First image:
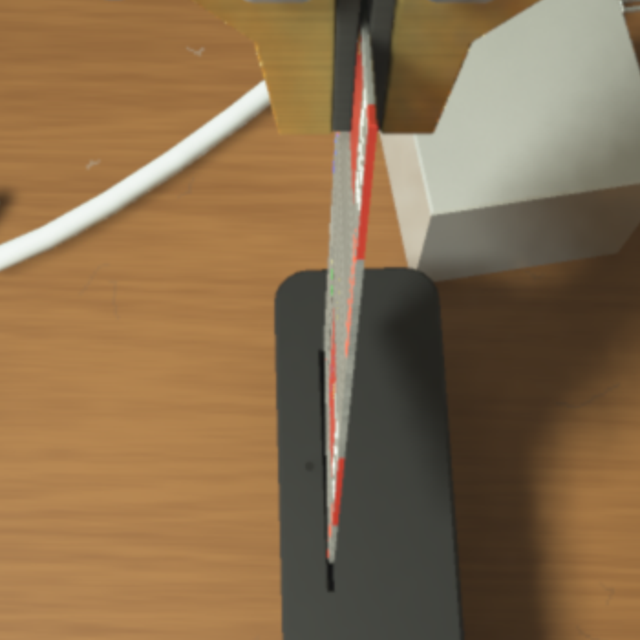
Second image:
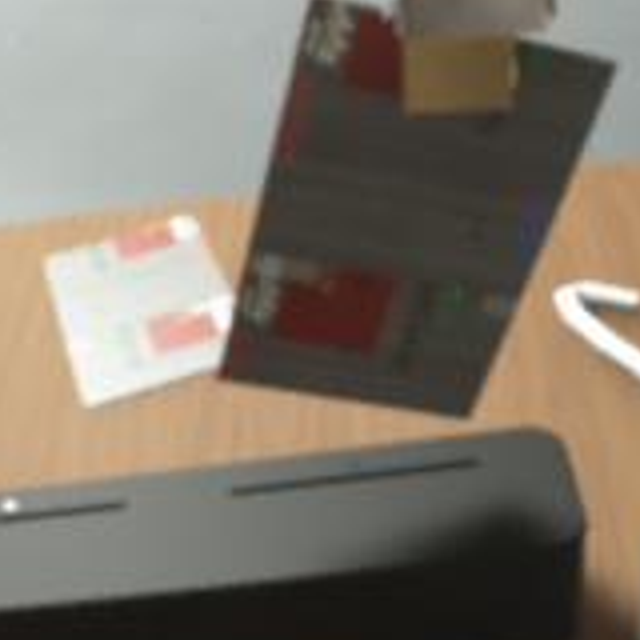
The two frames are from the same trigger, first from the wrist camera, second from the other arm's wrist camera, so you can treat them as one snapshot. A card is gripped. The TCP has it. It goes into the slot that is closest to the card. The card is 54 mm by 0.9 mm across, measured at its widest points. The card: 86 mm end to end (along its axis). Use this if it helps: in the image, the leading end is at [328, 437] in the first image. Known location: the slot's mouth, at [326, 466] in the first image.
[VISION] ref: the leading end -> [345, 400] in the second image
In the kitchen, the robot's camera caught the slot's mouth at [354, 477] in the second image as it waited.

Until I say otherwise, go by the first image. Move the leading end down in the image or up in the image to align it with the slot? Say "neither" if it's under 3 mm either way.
neither
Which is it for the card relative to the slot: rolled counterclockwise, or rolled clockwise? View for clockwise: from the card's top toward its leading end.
clockwise
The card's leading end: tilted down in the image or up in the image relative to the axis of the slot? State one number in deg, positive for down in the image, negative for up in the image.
20
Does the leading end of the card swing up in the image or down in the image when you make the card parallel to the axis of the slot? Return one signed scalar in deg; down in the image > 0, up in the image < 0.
-20
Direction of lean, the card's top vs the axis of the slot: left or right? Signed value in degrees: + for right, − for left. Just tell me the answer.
1
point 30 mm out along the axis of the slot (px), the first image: [329, 427]
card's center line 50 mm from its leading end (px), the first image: [343, 234]
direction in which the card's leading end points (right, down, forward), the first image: [-0.02, 0.54, 0.84]
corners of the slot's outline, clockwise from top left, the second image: [235, 489], [472, 460], [473, 464], [235, 494]
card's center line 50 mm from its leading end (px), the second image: [411, 200]
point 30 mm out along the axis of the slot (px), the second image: [340, 372]
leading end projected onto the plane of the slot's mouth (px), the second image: [355, 477]
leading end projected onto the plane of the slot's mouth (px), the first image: [326, 465]
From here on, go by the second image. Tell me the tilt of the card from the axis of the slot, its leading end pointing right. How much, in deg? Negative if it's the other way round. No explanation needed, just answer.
-20
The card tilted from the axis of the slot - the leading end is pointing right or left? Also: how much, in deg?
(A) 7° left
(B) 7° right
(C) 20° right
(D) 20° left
D
